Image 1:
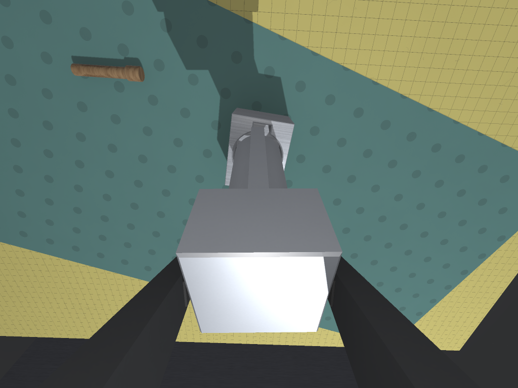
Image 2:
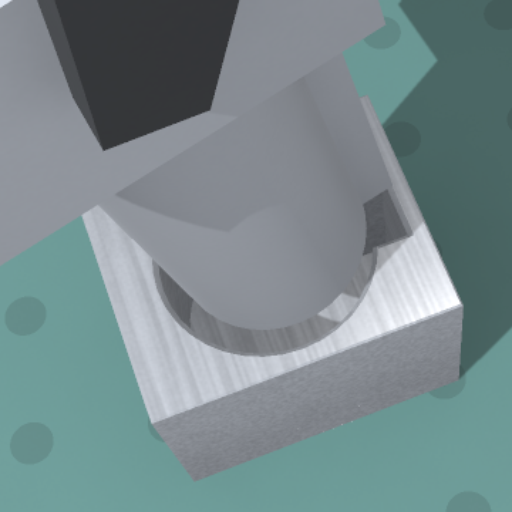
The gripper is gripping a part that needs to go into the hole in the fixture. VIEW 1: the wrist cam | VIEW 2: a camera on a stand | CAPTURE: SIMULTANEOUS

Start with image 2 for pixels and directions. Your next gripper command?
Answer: Swing the part's back end 8° right and 3° farther from the camera, pivoting on its leading end. Twist it 9° clockwise, as seen from its back end. Shift the part 1.8 mm left. Then guide it straight in.
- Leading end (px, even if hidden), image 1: (257, 156)
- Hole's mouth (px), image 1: (257, 156)
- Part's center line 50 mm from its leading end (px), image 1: (258, 190)
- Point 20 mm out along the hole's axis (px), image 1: (257, 164)
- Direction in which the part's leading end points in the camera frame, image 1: [-0.01, -0.57, 0.82]
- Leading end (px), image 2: (270, 237)
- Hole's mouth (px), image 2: (264, 250)
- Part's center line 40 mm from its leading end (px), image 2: (207, 146)
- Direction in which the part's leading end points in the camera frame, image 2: [0.17, 0.27, 0.95]
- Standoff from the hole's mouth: 4.1 mm
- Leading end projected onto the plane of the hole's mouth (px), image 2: (273, 246)
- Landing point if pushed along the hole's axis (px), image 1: (257, 154)
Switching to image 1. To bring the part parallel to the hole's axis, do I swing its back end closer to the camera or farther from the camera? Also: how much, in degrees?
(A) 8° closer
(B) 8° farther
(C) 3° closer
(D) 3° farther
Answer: A
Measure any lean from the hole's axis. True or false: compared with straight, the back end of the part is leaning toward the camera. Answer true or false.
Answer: false
